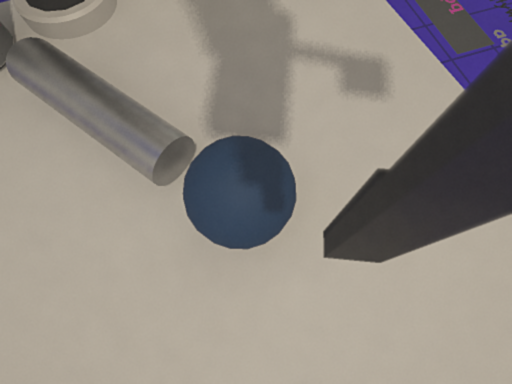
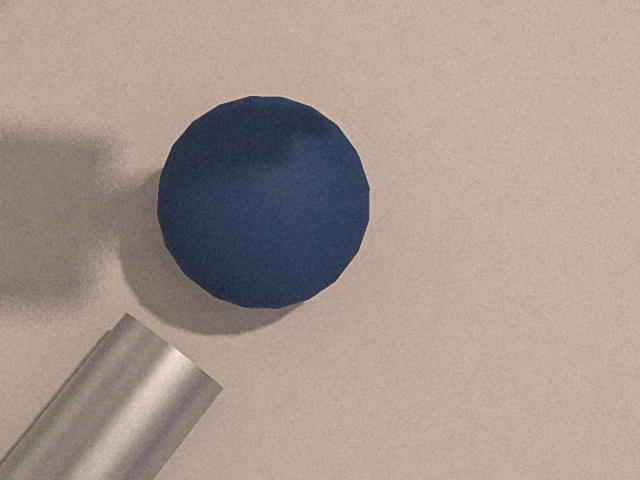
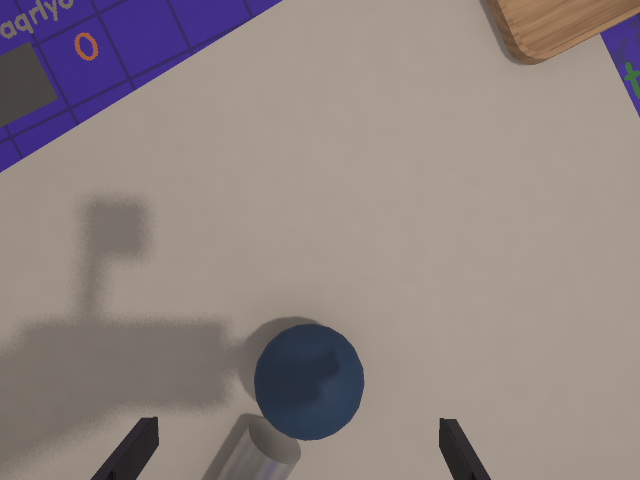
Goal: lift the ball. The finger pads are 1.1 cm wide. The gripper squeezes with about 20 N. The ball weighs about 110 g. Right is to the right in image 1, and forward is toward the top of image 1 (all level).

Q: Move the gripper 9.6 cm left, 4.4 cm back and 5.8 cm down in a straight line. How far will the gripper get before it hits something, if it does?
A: All the way
